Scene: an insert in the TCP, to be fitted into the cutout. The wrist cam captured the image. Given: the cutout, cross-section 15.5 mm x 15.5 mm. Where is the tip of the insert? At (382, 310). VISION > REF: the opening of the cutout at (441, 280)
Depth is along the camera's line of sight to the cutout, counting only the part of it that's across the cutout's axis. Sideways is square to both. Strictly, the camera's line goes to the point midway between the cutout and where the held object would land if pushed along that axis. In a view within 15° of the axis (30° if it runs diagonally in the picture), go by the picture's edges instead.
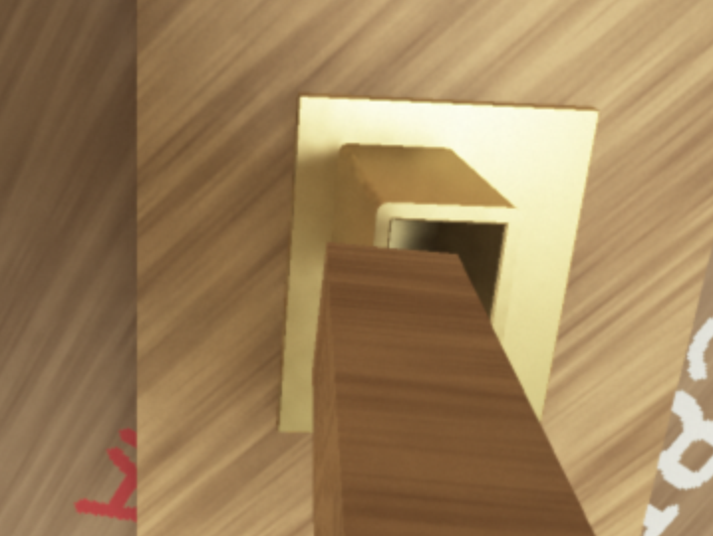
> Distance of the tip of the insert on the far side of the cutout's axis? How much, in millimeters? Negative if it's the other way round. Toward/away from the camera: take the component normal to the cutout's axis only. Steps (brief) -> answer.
Tip at (382, 310), cutout at (441, 280)
Gap along the axis ≈ 22.7 mm
Pushed straight in, it lands at (359, 262)
Its miss has a component of 59.6 px nearer to the camera
Scale that way ≈ 7.05 px/mm
Offset = 59.6 / 7.05 = 8.5 mm
=> -8.5
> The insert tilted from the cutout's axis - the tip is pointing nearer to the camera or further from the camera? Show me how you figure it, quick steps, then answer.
Tip at (382, 310)
50 mm back along its center line: (415, 473)
If it were straight, that would be at (466, 487)
The difference has a component of 36.5 px nearer to the camera
At about 10.78 px/mm, that's 36.5 / 10.78 = 3.4 mm
Its rear end leans asin(3.4 / 50) = 4° that way, so its tip points further from the camera
=> further
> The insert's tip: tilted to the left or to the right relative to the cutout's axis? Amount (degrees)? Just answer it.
3 degrees right
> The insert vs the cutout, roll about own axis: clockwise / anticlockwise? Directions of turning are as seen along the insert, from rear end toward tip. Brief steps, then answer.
Across its tip, its midline runs from (326, 305) to (437, 316)
Matched to the cutout, that would run from (326, 307) to (438, 314)
So it's rolled about 2° clockwise
=> clockwise
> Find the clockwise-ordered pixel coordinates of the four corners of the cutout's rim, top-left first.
(392, 220), (505, 225), (488, 336), (380, 332)
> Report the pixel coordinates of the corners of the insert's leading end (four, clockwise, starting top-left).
(333, 249), (447, 259), (428, 370), (320, 359)
